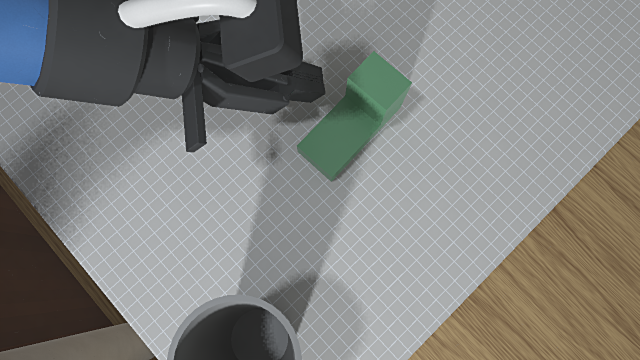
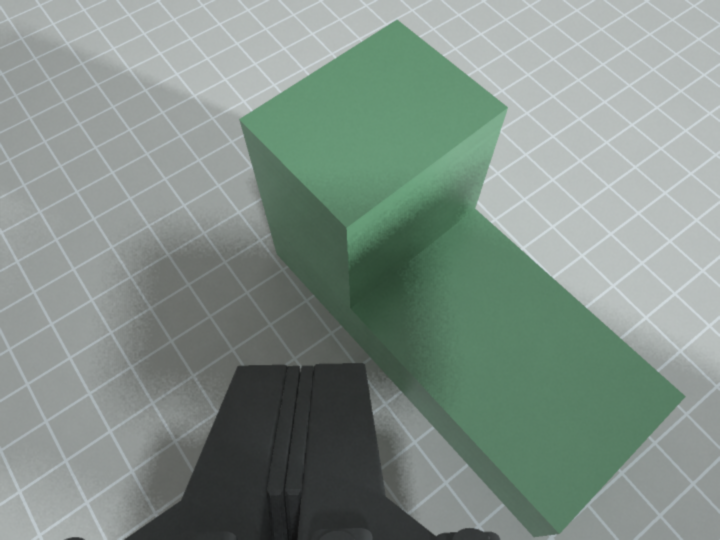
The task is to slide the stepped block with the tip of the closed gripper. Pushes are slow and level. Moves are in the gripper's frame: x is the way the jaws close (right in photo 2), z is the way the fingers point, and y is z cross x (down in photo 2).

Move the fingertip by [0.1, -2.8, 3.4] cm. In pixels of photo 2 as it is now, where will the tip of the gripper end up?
[313, 203]

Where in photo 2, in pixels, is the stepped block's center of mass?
[424, 262]

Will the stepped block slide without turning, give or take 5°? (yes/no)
no

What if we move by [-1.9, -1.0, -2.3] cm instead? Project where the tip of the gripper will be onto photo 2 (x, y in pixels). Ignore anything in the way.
[152, 454]

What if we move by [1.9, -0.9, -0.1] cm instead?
[409, 369]
